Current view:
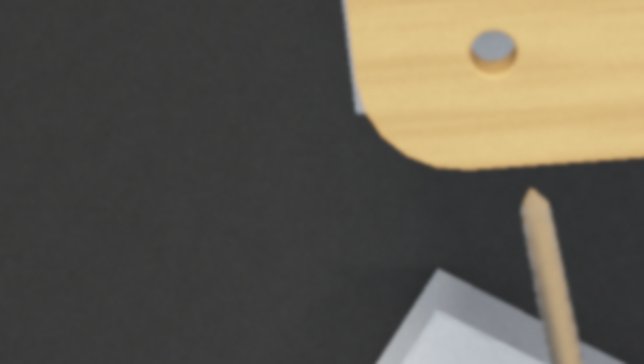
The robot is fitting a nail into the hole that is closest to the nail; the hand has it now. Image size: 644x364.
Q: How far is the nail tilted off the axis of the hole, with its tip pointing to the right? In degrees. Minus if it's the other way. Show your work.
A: Tip at [531, 190]
20 mm back along its center line: [554, 306]
If it were straight, that would be at [539, 307]
The difference has a component of 15.0 px to the right
At about 13.14 px/mm, that's 15.0 / 13.14 = 1.1 mm
Its back end leans asin(1.1 / 20) = 3° that way, so its tip points to the left
Answer: -3
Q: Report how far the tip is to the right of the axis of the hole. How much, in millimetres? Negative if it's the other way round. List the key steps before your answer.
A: Tip at [531, 190], hole at [493, 54]
Gap along the axis ≈ 27.2 mm
Pushed straight in, it lands at [522, 69]
Its miss has a component of 28.5 px to the right
Scale that way ≈ 10.13 px/mm
Offset = 28.5 / 10.13 = 2.8 mm
Answer: 2.8
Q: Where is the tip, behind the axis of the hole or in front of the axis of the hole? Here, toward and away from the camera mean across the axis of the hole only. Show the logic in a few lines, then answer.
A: Tip at [531, 190], hole at [493, 54]
Gap along the axis ≈ 27.2 mm
Pushed straight in, it lands at [522, 69]
Its miss has a component of 16.7 px away from the viewer
Scale that way ≈ 9.67 px/mm
Offset = 16.7 / 9.67 = 1.7 mm
Answer: behind
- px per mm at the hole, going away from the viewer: 9.7
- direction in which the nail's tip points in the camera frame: [-0.06, -0.58, 0.82]
